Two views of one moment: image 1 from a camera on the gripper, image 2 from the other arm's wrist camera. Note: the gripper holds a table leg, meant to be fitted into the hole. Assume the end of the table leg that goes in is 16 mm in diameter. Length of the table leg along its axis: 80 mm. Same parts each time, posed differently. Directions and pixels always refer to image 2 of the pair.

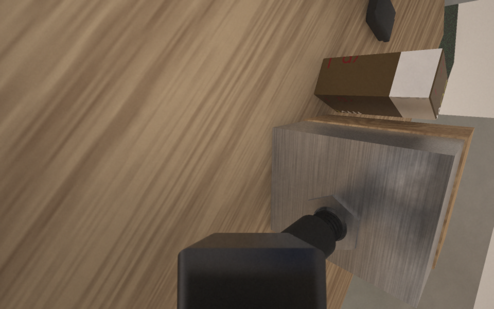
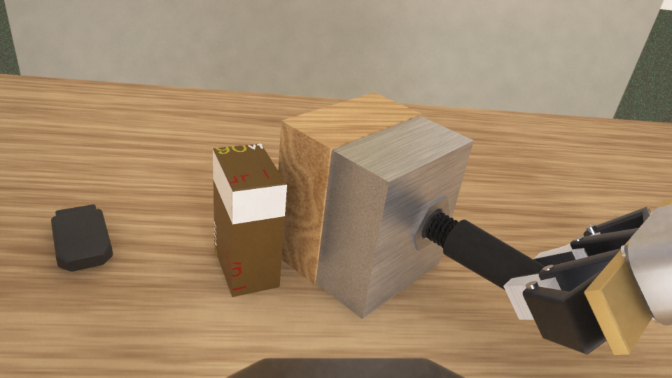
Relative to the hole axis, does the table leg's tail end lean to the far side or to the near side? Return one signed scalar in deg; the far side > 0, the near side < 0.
0

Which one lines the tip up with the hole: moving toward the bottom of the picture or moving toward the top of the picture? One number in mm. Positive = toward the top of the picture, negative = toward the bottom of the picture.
0
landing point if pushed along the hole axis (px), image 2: [432, 224]
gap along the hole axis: 1 mm

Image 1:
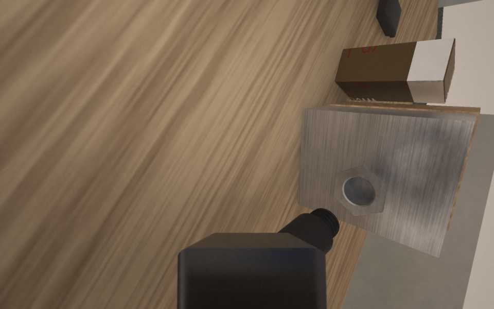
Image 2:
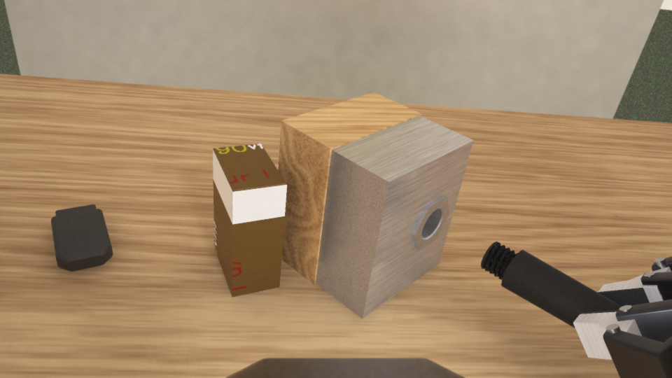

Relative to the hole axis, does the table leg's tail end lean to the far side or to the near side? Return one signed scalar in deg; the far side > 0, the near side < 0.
1
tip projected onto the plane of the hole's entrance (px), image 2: [439, 225]
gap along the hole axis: 30 mm

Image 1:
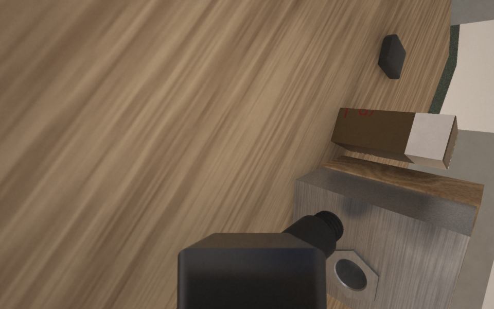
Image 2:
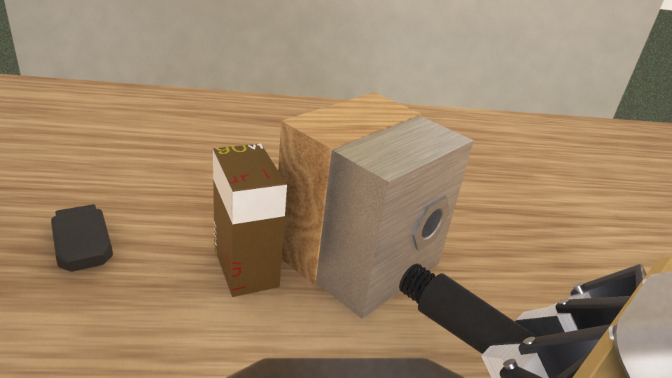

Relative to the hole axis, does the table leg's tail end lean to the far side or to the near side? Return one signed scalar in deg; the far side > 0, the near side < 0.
0

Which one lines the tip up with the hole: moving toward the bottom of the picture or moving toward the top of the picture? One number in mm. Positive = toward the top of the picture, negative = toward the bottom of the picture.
28
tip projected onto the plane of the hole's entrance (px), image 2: [389, 264]
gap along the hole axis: 12 mm
